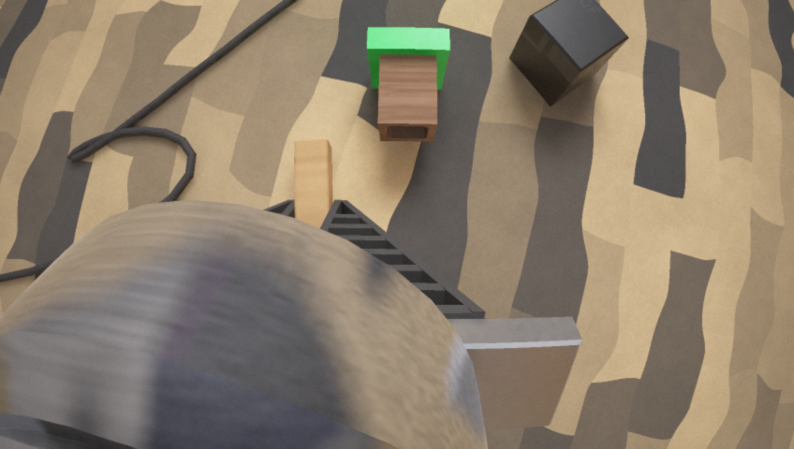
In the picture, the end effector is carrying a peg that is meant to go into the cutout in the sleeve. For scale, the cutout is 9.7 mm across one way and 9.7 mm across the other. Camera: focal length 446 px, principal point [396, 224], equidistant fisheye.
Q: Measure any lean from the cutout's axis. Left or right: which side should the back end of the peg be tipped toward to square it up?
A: Left
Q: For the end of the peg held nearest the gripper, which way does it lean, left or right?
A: right
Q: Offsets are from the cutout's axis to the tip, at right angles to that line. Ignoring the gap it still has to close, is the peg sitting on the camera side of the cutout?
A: No
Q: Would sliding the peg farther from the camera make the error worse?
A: Yes
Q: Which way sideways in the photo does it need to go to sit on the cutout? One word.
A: right
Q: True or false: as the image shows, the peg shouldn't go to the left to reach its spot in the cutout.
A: True
